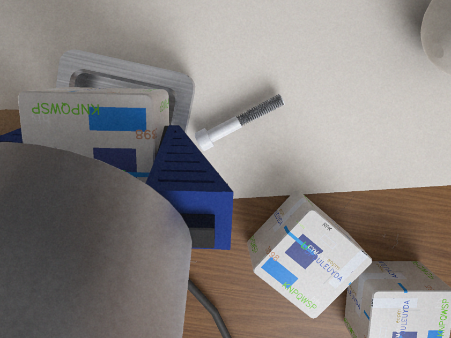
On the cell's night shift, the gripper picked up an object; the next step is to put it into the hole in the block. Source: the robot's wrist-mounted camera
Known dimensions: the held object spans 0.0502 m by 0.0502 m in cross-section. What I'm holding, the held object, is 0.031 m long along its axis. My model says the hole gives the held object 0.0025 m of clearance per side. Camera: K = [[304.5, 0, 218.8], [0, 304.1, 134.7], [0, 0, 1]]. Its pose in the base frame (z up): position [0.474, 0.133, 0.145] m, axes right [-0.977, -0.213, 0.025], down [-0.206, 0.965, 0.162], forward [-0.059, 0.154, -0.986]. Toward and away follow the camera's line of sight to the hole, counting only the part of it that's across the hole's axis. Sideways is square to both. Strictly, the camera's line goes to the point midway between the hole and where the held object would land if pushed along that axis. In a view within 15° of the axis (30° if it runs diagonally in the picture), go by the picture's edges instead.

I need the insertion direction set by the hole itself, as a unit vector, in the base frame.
[0.00, 0.00, -1.00]
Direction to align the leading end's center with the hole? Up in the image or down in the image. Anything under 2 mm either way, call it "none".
up
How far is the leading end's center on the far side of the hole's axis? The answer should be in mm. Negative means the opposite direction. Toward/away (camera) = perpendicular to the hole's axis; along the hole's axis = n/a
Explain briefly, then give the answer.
Leading end at [117, 141], hole at [117, 131]
Gap along the axis ≈ 23.1 mm
Pushed straight in, it lands at [130, 133]
Its miss has a component of 9.3 px toward the camera
Scale that way ≈ 1.78 px/mm
Offset = 9.3 / 1.78 = 5.2 mm
Answer: -5.2
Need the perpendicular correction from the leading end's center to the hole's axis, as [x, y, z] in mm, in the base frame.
[6.7, 0.3, 0.0]
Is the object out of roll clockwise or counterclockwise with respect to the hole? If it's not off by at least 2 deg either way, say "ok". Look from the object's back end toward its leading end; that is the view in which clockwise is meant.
counterclockwise
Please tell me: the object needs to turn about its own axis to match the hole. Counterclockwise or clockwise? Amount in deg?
clockwise, 11 deg
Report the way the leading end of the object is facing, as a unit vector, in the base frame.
[-0.04, -0.05, -1.00]
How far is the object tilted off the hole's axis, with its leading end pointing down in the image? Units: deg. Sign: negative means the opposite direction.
-1
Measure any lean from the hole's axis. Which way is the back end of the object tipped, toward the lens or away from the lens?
Away from the lens
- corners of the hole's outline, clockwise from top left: [74, 70], [176, 93], [158, 188], [61, 168]
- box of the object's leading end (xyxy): [62, 88, 168, 190]
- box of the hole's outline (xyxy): [61, 70, 176, 188]
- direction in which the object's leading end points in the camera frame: [0.02, -0.20, 0.98]
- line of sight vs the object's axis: 23 deg
